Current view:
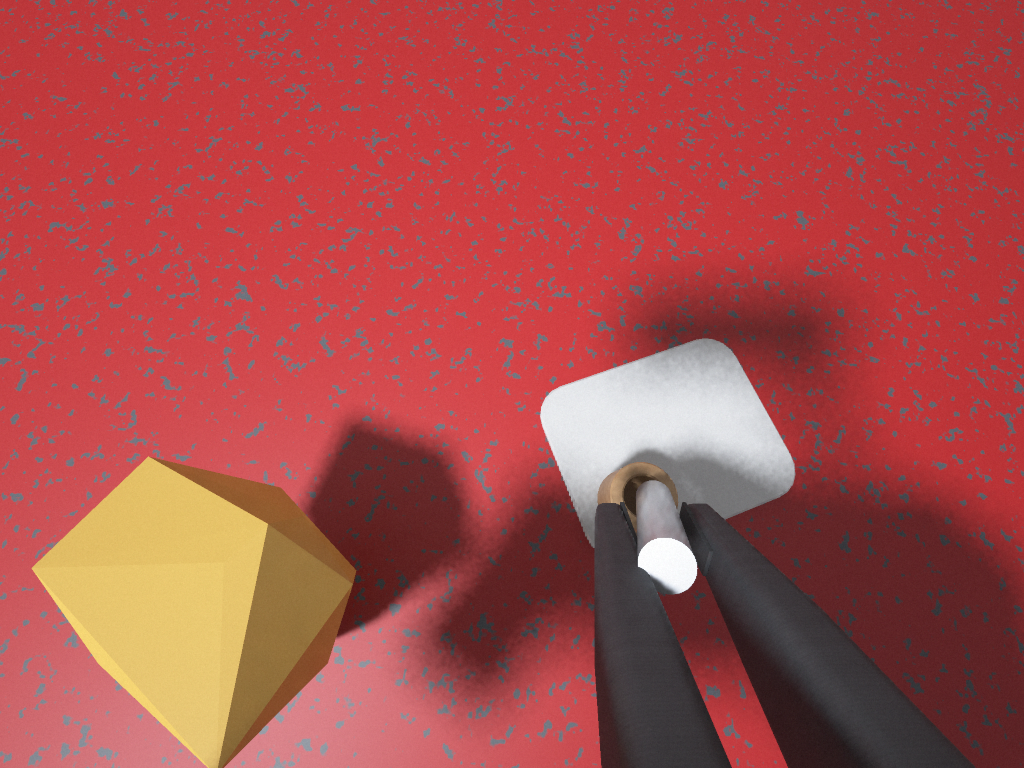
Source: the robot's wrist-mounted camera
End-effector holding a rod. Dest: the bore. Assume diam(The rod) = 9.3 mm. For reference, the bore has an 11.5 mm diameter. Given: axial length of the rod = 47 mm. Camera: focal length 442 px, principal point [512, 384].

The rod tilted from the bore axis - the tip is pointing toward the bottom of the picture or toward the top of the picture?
Up
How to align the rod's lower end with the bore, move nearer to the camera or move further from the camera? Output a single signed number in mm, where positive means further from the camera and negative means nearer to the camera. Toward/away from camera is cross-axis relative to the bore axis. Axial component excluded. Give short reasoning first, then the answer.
Tip at [653, 497], bore at [644, 496]
Gap along the axis ≈ 3.0 mm
Pushed straight in, it lands at [649, 498]
Its miss has a component of 4.5 px further from the camera
Scale that way ≈ 3.53 px/mm
Offset = 4.5 / 3.53 = 1.3 mm
So: -1.3
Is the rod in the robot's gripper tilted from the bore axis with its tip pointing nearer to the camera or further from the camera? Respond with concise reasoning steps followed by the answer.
Tip at [653, 497]
30 mm back along its center line: [660, 532]
If it were straight, that would be at [702, 487]
The difference has a component of 49.1 px nearer to the camera
At about 4.73 px/mm, that's 49.1 / 4.73 = 10.4 mm
Its rear end leans asin(10.4 / 30) = 20° that way, so its tip points further from the camera
So: Further
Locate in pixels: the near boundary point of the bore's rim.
[624, 500]
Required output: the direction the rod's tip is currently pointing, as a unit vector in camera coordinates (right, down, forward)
[0.26, 0.01, 0.96]
